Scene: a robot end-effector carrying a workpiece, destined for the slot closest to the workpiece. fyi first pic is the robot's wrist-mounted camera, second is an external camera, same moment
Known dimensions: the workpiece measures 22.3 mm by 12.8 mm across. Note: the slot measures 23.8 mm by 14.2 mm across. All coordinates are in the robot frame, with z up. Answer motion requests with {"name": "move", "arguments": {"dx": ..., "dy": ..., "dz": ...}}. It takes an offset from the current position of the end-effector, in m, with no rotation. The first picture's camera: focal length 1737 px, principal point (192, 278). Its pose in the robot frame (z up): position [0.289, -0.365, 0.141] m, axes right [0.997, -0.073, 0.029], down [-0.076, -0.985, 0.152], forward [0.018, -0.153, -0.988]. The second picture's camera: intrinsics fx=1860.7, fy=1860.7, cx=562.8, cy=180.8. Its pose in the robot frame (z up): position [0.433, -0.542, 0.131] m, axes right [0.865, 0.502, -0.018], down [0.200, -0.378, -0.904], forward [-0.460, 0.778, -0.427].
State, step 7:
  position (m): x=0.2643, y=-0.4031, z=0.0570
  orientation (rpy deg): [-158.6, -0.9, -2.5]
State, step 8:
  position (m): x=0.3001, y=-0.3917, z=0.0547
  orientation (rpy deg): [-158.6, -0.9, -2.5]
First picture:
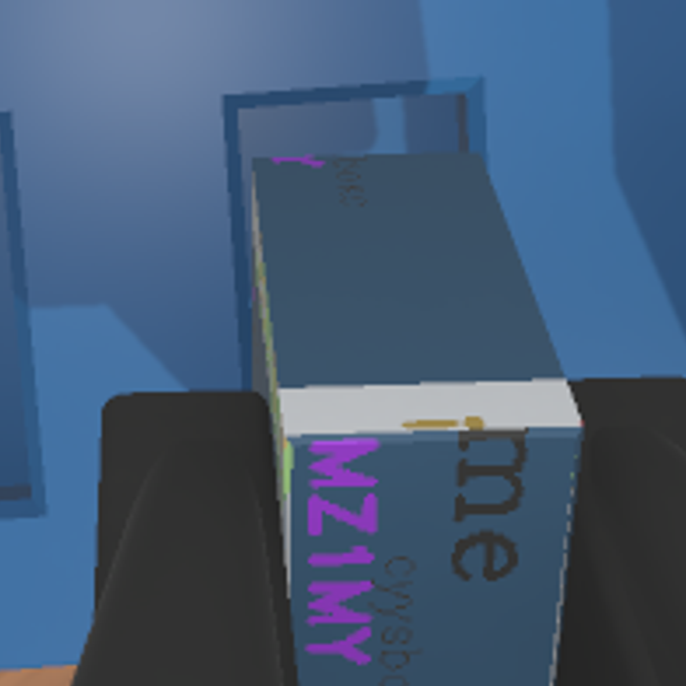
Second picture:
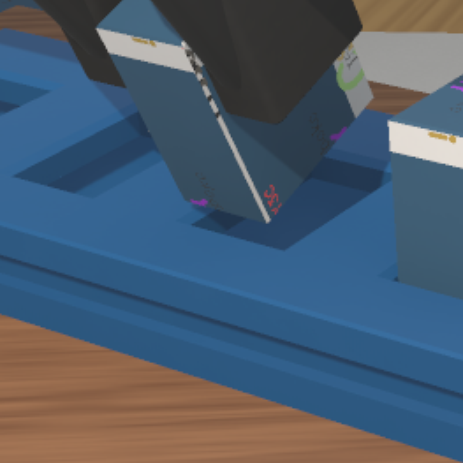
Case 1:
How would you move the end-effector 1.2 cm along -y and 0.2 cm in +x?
{"name": "move", "arguments": {"dx": 0.0020, "dy": -0.0120, "dz": 0.0000}}
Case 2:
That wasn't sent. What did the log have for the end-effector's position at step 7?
x=0.2643, y=-0.4031, z=0.0570
